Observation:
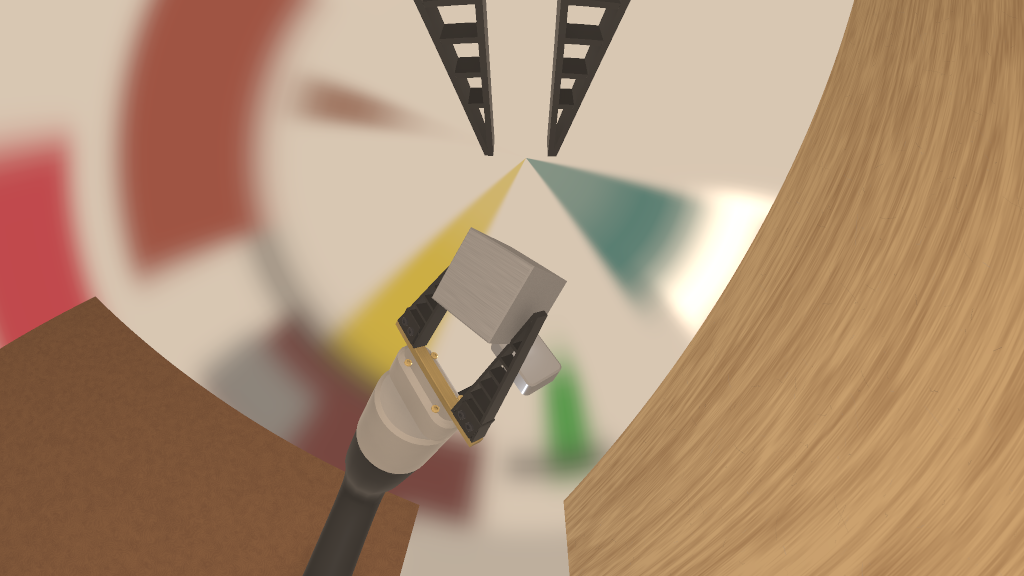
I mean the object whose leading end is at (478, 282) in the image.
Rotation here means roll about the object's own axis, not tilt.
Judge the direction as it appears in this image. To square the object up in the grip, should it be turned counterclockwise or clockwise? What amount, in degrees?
Clockwise, 17.2 degrees
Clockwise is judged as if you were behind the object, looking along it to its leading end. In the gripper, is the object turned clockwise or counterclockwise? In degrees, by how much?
Clockwise, 17.2 degrees
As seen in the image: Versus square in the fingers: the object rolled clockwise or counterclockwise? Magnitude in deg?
Counterclockwise, 17.2 degrees
